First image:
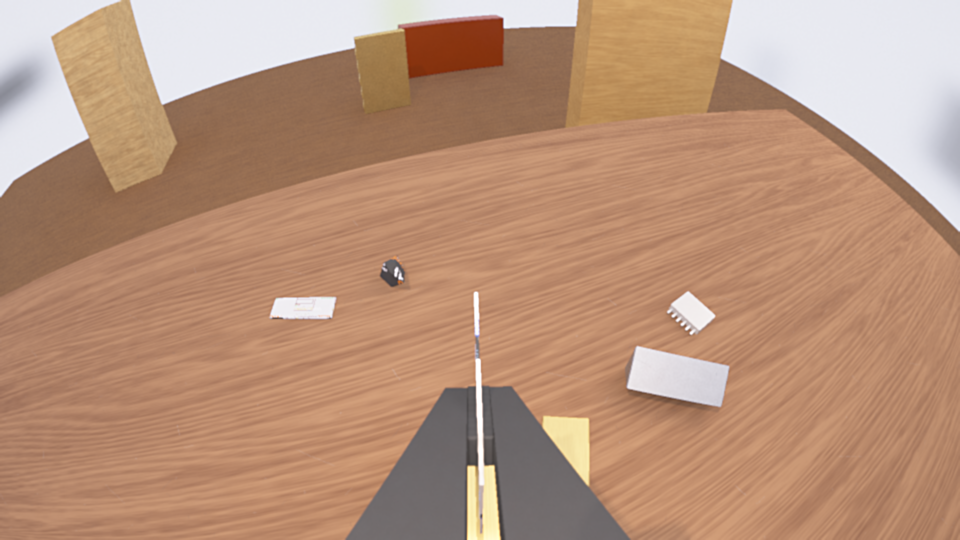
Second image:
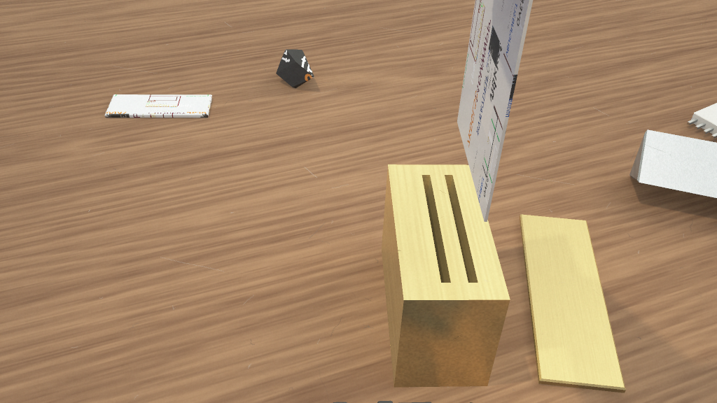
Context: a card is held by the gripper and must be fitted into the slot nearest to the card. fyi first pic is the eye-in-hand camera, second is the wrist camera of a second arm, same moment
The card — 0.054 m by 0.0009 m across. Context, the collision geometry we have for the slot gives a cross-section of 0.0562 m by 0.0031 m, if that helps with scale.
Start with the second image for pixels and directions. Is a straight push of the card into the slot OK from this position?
Yes. It's lined up and straight, so slide it straight in.
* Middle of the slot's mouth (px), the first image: (478, 486)
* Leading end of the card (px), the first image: (479, 472)
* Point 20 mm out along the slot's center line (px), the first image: (478, 475)
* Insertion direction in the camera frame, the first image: [0.01, 0.70, 0.72]
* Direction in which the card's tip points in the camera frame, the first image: [0.01, 0.70, 0.72]
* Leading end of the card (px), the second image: (470, 167)
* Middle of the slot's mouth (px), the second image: (459, 223)
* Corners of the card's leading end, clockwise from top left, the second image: (457, 124), (460, 124), (486, 219), (483, 219)
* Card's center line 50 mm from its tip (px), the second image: (495, 24)
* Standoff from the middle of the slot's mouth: 24.5 mm
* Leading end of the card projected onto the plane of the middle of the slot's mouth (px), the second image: (460, 223)
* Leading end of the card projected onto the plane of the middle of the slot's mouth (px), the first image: (479, 485)
